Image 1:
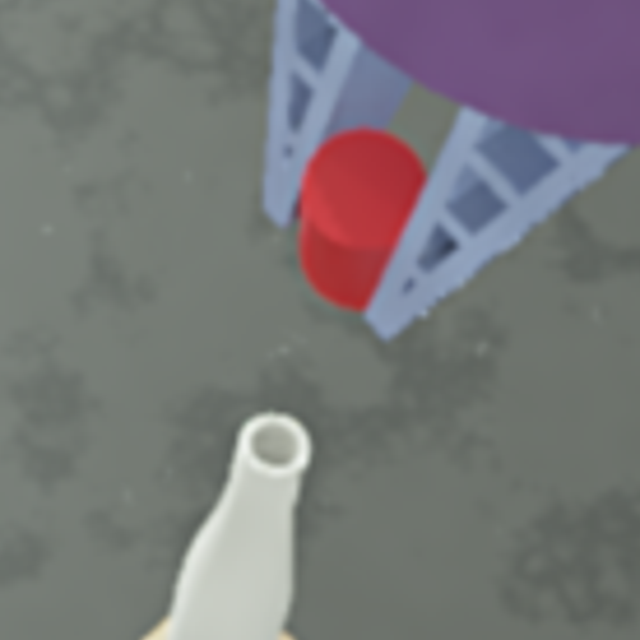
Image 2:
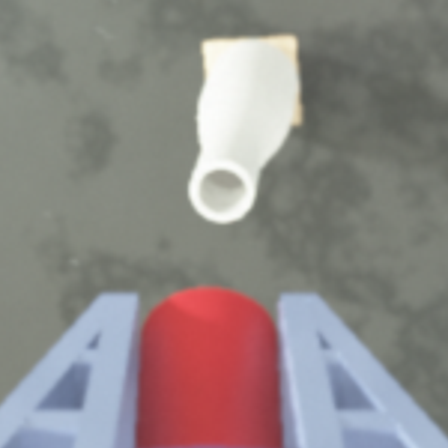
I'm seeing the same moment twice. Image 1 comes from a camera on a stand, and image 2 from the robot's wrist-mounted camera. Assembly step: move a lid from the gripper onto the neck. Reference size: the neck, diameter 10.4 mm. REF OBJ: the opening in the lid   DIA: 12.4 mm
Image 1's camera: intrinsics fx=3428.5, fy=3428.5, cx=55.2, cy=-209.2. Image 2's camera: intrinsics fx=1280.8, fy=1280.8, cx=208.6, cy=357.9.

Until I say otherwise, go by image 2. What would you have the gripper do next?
Tilt the lid's back end 10 degrees left and 14 degrees closer to the camera, pivoting on its leading end. Move the lid 3.8 mm left and 2.6 mm farther from the camera. Then guide it straight on.
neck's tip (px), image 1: (275, 444)
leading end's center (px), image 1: (359, 252)
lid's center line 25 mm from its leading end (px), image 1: (364, 197)
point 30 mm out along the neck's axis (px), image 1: (302, 343)
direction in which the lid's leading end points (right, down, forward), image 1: [0.06, 0.43, 0.90]
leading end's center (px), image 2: (209, 339)
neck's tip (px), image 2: (222, 191)
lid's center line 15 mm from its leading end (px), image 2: (209, 426)
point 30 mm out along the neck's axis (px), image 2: (201, 261)
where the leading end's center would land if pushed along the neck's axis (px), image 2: (248, 183)
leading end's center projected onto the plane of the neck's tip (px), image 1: (301, 457)
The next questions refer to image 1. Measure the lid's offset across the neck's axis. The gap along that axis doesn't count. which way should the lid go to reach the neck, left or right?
left
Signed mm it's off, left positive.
-4.5 mm
